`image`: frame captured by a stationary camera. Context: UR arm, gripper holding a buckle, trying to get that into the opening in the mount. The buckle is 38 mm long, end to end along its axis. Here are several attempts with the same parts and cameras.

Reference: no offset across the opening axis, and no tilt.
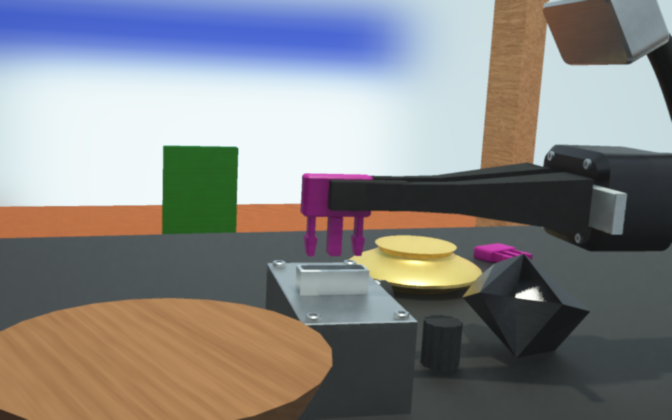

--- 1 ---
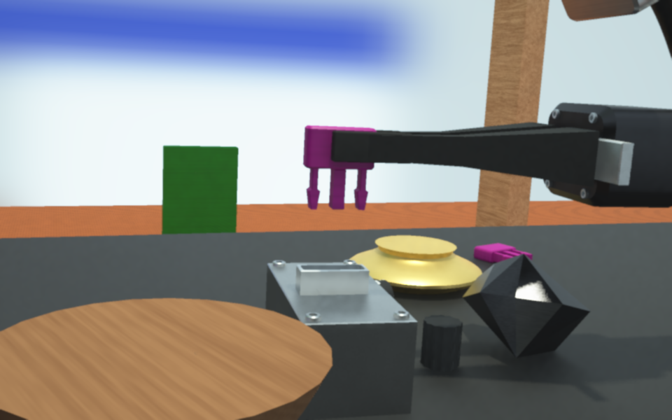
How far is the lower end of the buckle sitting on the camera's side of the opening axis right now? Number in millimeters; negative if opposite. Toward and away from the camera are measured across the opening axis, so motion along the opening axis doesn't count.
0
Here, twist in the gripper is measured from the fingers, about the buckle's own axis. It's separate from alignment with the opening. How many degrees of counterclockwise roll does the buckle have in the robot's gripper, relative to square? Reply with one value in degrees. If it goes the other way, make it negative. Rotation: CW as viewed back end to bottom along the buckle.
0
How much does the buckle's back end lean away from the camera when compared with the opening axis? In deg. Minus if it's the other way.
0
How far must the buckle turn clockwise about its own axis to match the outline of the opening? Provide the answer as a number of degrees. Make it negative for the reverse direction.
0
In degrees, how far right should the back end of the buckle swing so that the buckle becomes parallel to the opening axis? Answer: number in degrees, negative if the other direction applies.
0

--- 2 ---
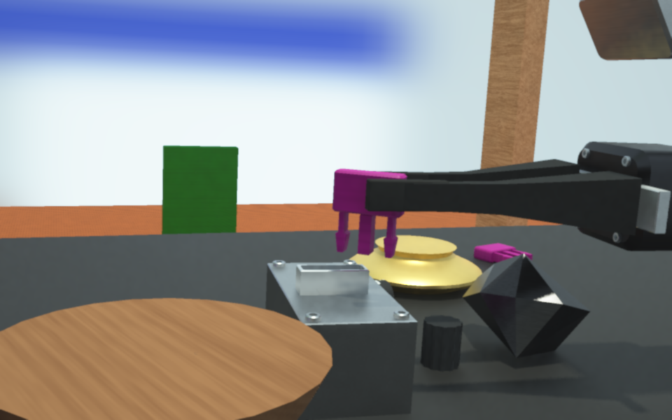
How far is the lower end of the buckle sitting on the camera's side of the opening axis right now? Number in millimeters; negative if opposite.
7
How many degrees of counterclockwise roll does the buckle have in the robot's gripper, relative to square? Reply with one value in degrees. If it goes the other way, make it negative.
-31
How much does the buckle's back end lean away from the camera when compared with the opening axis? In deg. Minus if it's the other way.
0
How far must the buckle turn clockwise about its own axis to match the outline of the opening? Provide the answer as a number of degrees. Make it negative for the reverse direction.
-31
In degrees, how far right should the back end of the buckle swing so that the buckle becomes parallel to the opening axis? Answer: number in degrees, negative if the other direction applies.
0

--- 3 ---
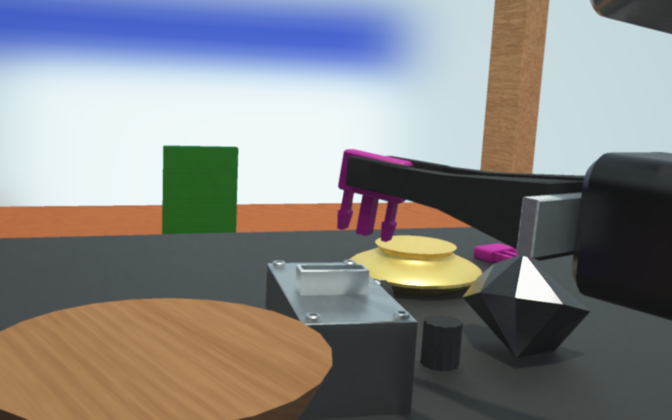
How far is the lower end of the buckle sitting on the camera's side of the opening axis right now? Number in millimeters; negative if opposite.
-3
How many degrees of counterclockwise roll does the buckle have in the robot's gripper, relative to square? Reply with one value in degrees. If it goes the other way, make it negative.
22
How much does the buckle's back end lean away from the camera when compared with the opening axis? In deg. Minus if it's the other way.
-2
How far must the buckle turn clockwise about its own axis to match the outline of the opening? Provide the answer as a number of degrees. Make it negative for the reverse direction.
-40
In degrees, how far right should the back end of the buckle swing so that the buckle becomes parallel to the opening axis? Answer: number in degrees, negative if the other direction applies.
-6

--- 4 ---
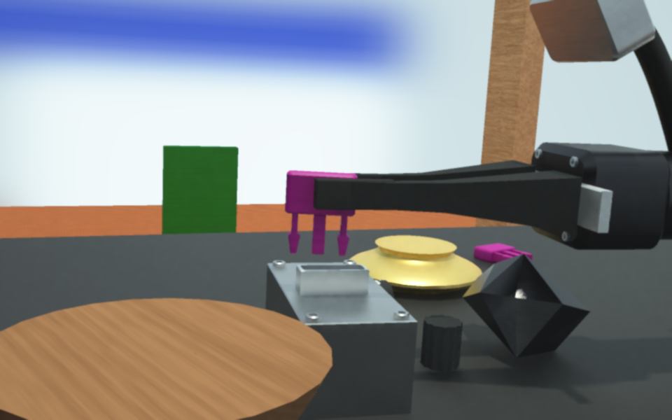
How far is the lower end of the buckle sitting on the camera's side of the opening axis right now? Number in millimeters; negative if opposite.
1
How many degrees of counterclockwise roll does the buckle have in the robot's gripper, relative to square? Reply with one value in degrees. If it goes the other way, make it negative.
-12
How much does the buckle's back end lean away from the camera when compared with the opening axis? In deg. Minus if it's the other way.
0
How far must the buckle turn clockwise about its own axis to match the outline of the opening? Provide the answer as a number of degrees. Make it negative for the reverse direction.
-12
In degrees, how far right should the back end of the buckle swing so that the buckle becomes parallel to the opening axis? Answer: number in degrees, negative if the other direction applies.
0

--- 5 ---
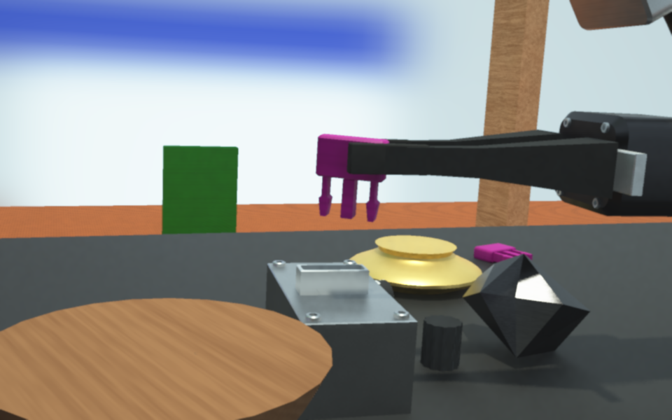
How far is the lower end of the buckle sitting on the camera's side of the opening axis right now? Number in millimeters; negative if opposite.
-3
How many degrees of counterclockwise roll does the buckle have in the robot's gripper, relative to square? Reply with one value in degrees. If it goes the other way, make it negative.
-28
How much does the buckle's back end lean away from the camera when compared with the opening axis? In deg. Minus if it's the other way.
-3
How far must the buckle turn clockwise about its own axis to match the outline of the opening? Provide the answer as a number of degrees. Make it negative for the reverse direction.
-28
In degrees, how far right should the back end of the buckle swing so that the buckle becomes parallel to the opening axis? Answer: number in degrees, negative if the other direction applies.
-1

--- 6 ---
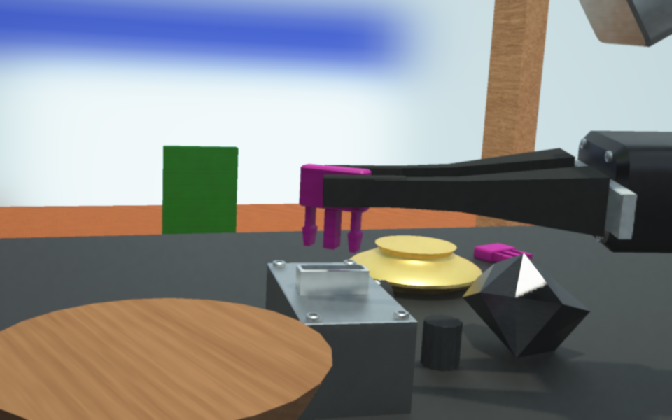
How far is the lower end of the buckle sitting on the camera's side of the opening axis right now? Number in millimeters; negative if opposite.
3
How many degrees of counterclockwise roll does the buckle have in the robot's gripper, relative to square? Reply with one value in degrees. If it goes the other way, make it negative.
-22
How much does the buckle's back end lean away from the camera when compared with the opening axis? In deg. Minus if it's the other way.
0
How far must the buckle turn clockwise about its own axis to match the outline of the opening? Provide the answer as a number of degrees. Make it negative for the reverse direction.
-36
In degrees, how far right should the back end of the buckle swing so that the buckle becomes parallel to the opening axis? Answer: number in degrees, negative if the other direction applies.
0

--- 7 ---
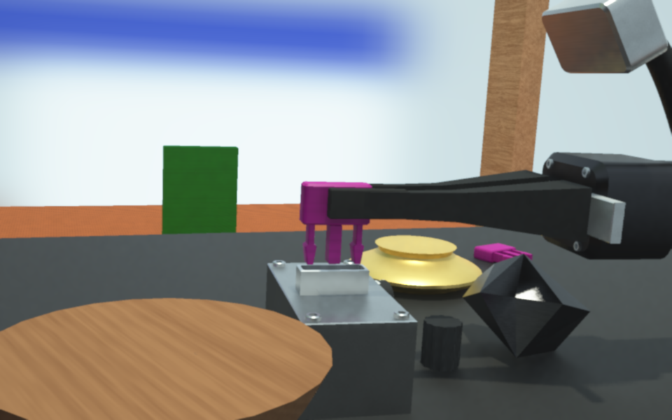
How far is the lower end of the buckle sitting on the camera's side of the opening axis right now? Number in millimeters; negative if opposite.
0
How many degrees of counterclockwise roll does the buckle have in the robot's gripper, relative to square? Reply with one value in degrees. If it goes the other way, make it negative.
0
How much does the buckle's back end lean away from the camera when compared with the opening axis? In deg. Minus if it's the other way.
0
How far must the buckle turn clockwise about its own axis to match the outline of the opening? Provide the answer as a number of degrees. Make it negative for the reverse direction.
0
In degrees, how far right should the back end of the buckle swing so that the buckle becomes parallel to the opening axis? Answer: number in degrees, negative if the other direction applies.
0
